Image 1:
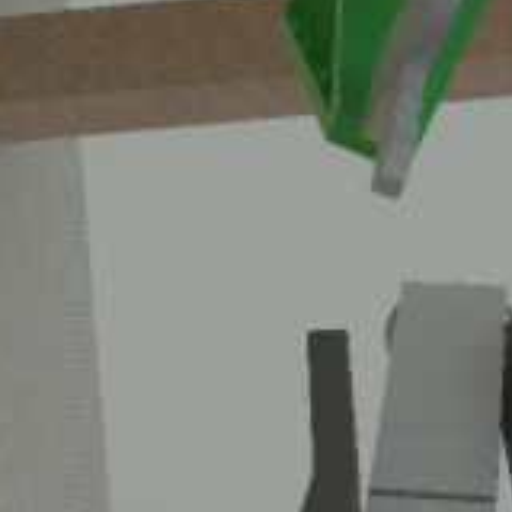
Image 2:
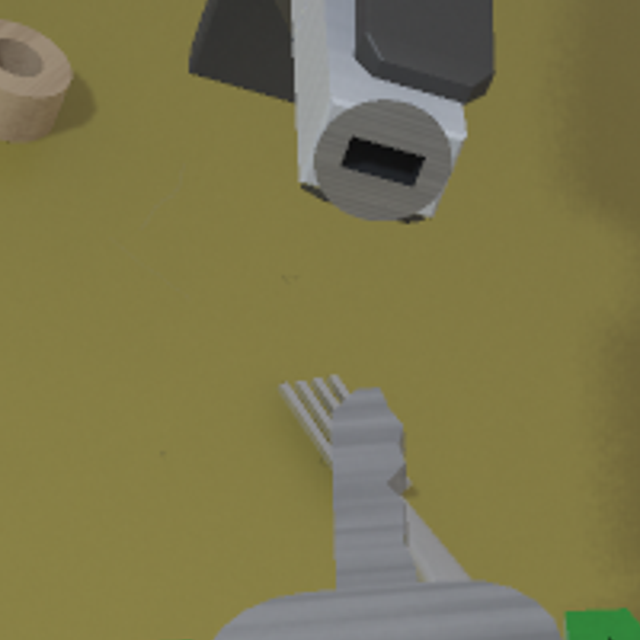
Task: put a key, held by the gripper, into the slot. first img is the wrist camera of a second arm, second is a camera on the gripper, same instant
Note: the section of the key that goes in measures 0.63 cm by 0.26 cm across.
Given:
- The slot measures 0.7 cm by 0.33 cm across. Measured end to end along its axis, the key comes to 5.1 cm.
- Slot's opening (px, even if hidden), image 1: (454, 340)
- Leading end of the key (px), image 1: (390, 186)
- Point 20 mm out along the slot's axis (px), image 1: (467, 216)
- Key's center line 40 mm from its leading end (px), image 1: (420, 19)
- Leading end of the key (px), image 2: (369, 400)
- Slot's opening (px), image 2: (382, 161)
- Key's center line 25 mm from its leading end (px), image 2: (379, 604)
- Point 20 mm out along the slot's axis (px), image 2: (395, 289)
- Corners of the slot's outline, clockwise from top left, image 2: (351, 135), (426, 156), (413, 187), (339, 166)
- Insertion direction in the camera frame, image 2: [-0.06, -0.69, 0.73]
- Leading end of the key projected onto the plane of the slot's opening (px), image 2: (356, 237)
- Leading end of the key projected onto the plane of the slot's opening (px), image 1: (362, 333)
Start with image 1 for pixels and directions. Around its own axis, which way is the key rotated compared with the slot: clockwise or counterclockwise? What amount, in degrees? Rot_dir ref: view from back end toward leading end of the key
Counterclockwise, 23.7°
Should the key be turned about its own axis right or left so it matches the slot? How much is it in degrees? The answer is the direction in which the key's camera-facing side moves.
Left, 23.7°
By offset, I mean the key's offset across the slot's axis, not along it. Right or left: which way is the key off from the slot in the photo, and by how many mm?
Left, 8 mm
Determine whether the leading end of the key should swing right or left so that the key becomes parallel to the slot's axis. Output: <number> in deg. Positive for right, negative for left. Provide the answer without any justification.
-0.4
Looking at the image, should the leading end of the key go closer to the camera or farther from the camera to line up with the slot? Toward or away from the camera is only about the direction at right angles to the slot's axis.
Closer
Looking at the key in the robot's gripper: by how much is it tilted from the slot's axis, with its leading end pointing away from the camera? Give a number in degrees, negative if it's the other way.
-0.8
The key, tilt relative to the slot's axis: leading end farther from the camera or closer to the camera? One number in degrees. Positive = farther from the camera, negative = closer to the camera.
-0.8
